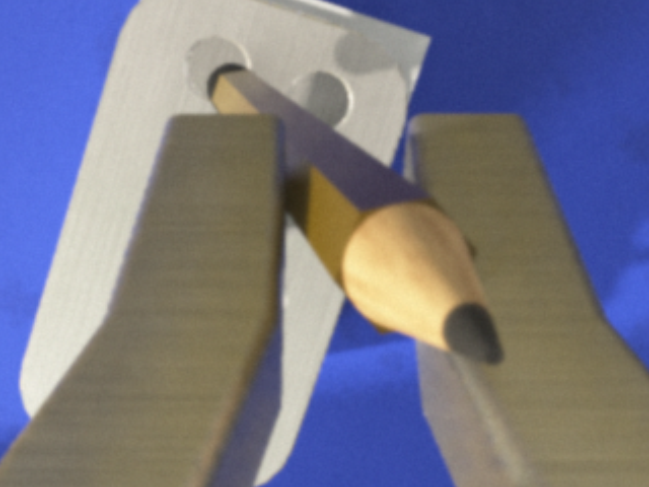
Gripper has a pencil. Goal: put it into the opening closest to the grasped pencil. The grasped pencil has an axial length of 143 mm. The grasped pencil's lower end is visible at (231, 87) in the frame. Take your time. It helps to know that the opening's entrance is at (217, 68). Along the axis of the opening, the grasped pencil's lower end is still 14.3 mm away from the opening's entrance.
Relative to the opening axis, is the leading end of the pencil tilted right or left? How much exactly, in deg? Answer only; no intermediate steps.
9.0° left

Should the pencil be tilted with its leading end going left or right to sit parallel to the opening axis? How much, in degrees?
9.0° right

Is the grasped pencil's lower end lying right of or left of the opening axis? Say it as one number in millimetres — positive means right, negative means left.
4

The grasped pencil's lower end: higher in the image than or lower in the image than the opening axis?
Lower

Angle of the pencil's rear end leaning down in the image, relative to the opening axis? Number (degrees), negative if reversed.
0.3

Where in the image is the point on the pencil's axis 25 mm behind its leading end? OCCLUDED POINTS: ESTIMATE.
(244, 101)

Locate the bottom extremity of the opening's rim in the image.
(217, 99)

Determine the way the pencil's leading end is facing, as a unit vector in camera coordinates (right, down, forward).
[-0.16, -0.17, 0.97]

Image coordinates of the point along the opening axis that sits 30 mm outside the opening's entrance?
(201, 80)

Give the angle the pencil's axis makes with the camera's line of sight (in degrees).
6.8

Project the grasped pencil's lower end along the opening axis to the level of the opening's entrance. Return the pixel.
(236, 81)

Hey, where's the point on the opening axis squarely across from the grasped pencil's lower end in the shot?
(210, 73)
